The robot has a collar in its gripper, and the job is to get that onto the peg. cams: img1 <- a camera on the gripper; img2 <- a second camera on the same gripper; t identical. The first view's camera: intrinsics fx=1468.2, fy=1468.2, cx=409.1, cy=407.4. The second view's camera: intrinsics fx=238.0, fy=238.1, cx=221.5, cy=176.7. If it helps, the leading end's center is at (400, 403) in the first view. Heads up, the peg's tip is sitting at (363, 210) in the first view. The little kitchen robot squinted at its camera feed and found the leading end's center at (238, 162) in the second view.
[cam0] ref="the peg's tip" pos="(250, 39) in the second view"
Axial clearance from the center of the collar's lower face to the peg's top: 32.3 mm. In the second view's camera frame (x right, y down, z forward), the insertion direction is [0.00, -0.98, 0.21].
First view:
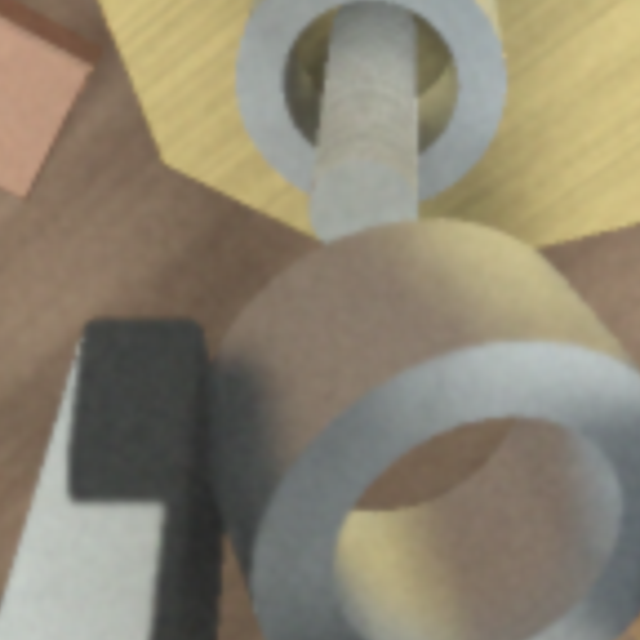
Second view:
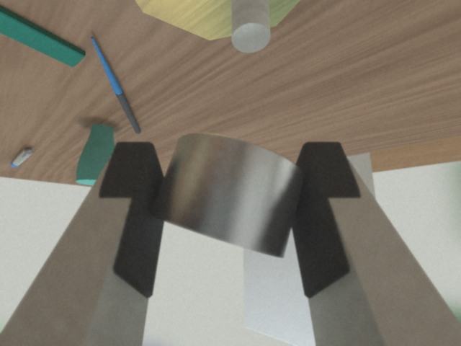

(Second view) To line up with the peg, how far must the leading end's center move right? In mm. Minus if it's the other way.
+3.5

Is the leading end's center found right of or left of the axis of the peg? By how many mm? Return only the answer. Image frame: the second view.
3.5 mm left

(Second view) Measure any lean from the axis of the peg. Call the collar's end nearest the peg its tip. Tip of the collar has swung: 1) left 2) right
2

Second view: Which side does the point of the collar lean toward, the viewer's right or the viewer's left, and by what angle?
The viewer's right, 17.4°

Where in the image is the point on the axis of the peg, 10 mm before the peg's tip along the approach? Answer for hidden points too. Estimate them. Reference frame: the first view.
(360, 262)

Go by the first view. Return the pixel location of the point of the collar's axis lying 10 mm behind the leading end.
(444, 482)

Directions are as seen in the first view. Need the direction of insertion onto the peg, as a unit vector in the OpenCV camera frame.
[0.00, -0.55, 0.84]

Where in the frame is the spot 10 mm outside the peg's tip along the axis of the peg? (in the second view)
(251, 74)

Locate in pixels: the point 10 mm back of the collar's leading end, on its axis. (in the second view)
(225, 204)

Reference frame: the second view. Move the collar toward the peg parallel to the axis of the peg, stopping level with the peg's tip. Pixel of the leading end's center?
(237, 40)

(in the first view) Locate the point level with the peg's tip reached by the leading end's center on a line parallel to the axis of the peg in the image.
(402, 206)

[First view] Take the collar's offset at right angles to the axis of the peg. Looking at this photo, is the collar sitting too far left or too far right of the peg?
It's sitting too far right.

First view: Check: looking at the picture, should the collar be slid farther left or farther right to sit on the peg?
Farther left
